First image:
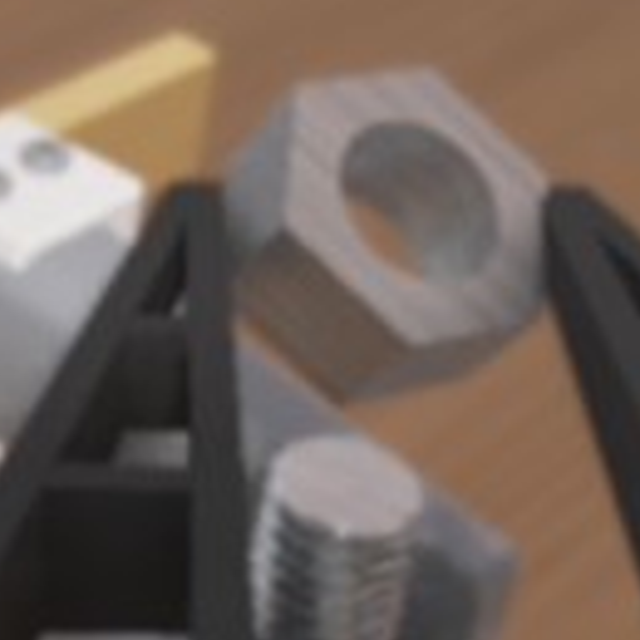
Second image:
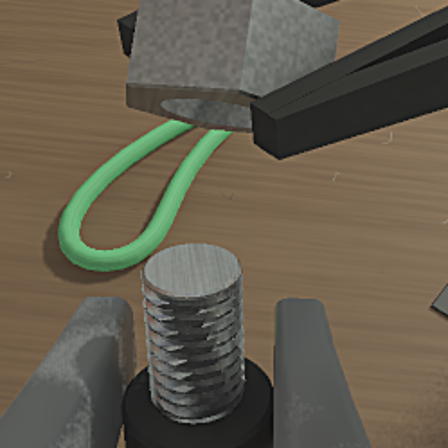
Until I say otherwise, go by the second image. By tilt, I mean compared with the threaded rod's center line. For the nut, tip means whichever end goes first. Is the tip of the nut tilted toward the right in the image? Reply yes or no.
no
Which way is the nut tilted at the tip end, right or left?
Left
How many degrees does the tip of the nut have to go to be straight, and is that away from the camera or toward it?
29°, away from the camera
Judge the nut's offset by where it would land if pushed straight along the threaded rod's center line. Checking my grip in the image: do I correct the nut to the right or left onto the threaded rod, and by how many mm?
Left, 3.8 mm
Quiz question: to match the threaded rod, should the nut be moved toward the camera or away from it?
Away from it
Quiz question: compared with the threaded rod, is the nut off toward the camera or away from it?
Toward it
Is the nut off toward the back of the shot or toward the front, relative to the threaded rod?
Toward the front
